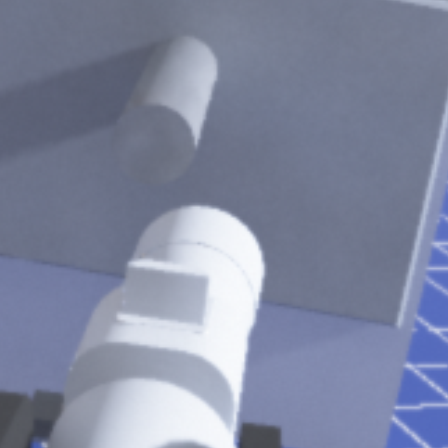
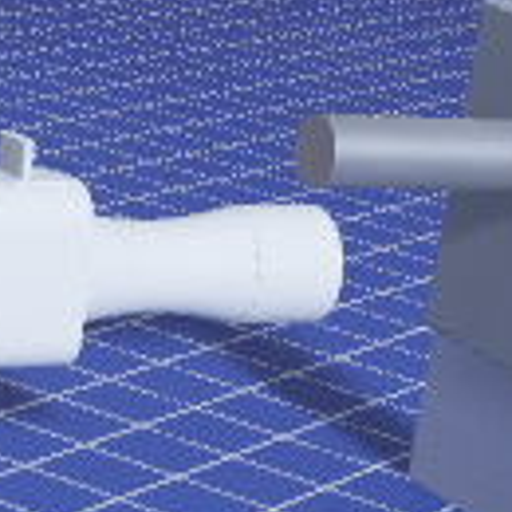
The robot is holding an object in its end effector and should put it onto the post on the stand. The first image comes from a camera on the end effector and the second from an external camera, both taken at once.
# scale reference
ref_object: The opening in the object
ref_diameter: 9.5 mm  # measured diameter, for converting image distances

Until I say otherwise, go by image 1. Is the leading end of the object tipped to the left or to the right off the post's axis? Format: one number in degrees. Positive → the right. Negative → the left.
1
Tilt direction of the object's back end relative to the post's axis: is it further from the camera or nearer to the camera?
Further
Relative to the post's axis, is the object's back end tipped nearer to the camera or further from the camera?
Further
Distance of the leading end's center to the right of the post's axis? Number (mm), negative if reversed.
8.1
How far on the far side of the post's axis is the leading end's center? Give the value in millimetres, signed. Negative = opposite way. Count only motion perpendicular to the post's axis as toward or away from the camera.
10.9
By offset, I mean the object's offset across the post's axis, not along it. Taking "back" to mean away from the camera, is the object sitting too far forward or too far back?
too far back
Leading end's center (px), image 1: (198,266)
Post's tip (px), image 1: (153,144)
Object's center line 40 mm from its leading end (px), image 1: (150,436)
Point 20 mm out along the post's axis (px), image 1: (132,198)
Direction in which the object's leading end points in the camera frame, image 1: [0.08, -0.44, 0.90]
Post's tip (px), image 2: (314,150)
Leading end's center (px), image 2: (313,263)
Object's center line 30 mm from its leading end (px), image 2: (83,267)
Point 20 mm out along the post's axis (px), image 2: (167,146)
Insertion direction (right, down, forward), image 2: [0.89, 0.01, 0.46]
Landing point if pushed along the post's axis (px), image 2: (329,263)
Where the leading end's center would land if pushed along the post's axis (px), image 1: (199,259)
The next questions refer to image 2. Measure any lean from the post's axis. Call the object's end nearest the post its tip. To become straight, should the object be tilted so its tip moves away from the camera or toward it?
It should be tilted so its tip moves away from the camera.
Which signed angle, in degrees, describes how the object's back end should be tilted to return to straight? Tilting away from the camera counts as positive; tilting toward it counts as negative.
-2°
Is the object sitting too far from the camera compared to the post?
No
